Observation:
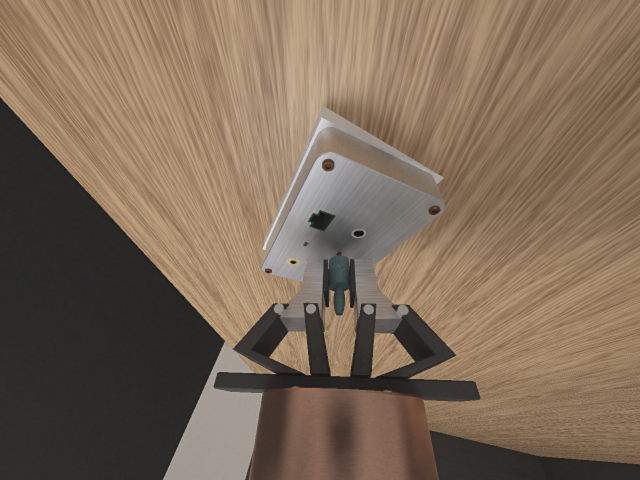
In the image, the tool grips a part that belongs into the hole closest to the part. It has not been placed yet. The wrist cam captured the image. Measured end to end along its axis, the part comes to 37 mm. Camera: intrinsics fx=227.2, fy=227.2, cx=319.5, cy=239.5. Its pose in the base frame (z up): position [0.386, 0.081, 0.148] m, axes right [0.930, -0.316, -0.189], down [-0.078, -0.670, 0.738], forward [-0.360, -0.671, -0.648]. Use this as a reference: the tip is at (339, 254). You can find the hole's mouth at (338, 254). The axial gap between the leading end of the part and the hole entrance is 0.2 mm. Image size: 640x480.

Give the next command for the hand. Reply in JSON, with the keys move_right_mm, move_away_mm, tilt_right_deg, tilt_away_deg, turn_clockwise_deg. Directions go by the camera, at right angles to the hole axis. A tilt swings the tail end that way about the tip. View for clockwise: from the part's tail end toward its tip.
{"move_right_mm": 0.0, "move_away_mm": 0.0, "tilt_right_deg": 0, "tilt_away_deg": 0, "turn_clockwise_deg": 0}
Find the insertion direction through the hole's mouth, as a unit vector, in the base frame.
[-0.12, 0.11, -0.99]
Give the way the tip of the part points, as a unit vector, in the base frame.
[-0.11, 0.11, -0.99]
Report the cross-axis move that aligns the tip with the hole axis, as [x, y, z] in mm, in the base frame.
[0.0, 0.0, 0.0]
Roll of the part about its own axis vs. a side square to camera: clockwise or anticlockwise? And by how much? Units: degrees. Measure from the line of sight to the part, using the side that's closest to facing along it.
Hard to tell from this view: probably between 79 degrees clockwise and 19 degrees clockwise. A closer look or another angle would help.
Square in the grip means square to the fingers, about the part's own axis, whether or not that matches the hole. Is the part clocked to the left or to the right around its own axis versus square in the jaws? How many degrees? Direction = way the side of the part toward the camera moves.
Can't tell exactly from this view: probably between 16 degrees right and 75 degrees right. I'd look again from closer, or from another side.
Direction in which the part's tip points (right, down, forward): [0.05, -0.79, 0.61]
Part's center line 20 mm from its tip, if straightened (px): (339, 283)
